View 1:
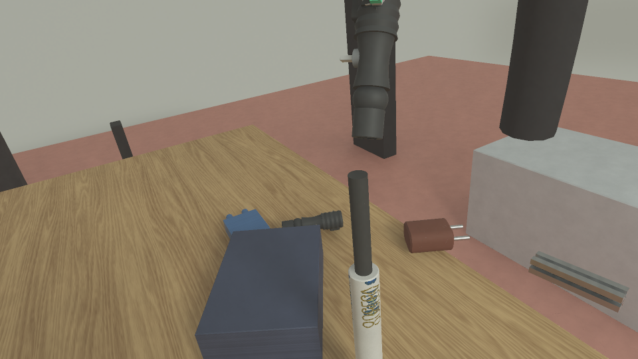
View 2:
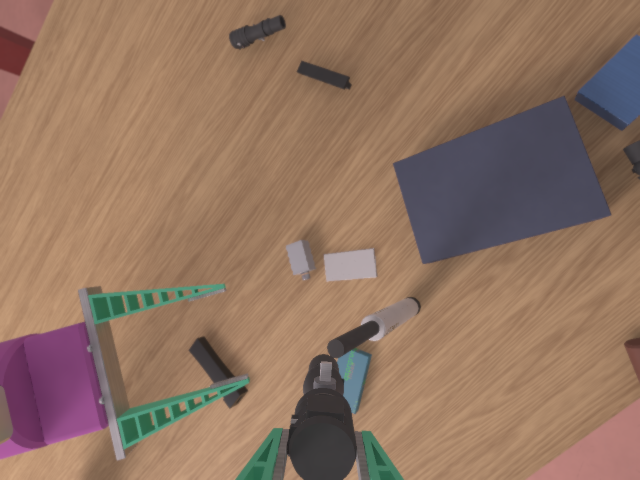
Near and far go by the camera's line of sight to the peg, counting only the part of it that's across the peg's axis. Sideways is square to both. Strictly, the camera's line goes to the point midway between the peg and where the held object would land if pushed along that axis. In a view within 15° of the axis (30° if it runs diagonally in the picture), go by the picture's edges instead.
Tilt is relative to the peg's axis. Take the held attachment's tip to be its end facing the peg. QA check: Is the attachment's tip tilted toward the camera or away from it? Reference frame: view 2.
The tip is tilted 21° away from the camera.
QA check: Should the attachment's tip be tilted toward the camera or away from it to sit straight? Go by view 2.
The tip should be tilted 21° toward the camera.
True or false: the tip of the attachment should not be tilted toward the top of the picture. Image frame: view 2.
True
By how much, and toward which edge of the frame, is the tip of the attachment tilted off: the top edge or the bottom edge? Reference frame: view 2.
16° toward the top edge
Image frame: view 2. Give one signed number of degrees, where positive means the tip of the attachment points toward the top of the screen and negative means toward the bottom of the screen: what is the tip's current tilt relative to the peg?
16
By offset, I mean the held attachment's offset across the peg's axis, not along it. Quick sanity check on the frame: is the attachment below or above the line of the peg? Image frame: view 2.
Below
